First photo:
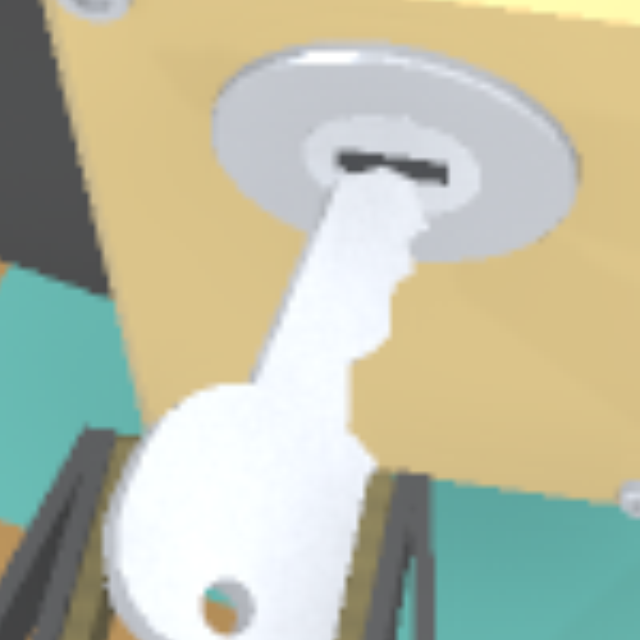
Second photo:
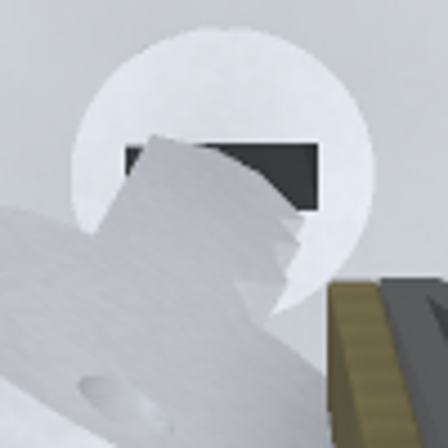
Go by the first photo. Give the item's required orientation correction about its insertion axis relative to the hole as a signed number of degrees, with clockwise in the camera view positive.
-28.6°
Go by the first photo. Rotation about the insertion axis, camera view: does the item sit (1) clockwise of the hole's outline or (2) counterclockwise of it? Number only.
1
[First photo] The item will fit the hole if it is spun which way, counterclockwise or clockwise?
counterclockwise
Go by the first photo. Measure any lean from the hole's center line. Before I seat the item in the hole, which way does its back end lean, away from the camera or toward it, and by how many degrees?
Away from the camera, by 2.7 degrees.
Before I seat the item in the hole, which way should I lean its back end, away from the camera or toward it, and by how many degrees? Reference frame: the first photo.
Toward the camera, by 2.7 degrees.
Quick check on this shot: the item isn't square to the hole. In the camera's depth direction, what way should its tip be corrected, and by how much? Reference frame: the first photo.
Away from the camera, 2.7°
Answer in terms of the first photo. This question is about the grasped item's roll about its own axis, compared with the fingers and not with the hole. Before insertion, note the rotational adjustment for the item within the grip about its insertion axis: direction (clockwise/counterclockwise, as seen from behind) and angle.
Counterclockwise, 28.5°
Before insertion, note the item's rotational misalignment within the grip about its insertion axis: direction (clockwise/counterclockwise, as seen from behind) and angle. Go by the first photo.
Clockwise, 28.5°
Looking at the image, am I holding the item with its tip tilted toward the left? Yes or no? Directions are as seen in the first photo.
No
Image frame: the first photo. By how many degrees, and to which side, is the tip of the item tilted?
8.5° to the right
